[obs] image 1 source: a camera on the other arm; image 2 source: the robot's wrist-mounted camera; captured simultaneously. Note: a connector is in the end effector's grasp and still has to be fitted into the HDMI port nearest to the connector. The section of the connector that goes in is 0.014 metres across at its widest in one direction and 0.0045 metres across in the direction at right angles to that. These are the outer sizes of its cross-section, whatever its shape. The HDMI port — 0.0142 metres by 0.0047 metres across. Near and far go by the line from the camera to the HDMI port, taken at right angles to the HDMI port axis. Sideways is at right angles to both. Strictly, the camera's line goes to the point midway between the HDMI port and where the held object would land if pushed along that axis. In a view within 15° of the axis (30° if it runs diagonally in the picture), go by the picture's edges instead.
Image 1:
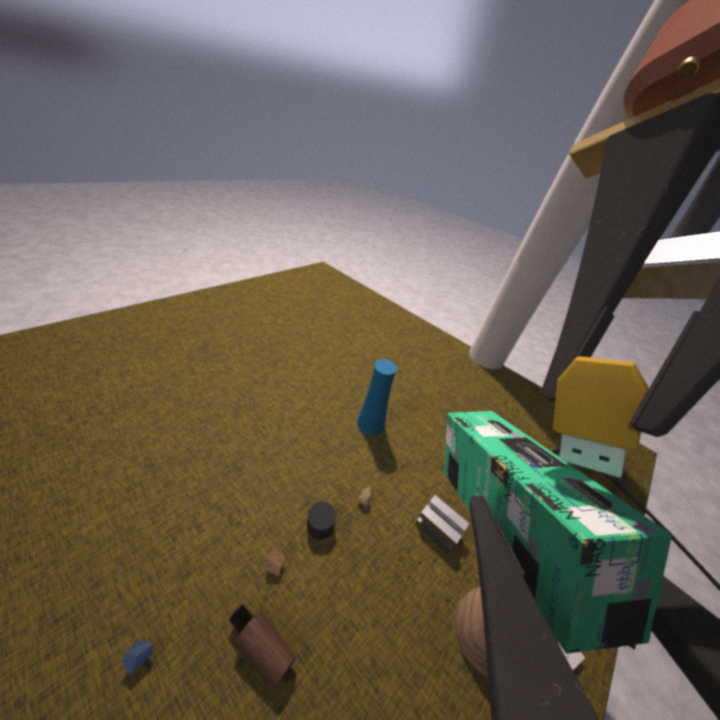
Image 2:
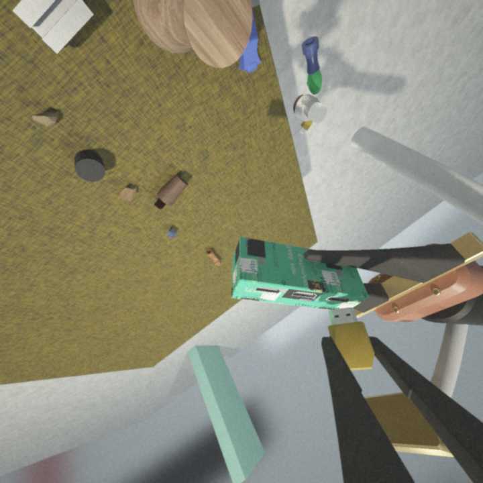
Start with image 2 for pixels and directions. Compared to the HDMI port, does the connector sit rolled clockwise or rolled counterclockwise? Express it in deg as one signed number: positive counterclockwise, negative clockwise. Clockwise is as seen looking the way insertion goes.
40
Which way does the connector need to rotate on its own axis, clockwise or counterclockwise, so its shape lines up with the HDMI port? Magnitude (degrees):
40 degrees clockwise
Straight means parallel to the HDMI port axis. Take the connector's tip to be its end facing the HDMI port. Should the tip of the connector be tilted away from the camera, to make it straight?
Yes
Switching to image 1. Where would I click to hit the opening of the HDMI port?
[588, 492]
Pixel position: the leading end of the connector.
[589, 465]
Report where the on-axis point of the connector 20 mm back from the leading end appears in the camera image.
[598, 398]
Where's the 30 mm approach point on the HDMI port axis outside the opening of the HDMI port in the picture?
[604, 389]
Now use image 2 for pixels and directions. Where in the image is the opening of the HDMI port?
[338, 299]
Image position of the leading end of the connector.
[340, 309]
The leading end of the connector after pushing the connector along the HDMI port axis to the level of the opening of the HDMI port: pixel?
[337, 298]
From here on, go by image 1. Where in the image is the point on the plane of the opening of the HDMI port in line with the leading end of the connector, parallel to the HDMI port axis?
[586, 488]
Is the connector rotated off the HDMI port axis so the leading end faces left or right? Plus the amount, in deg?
1 degree right
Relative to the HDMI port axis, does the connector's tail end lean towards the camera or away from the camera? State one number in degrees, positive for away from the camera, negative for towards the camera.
-2
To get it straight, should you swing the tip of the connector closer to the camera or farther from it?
closer
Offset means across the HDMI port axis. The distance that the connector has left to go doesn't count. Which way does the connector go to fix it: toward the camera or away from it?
Toward the camera, 1.8 mm.
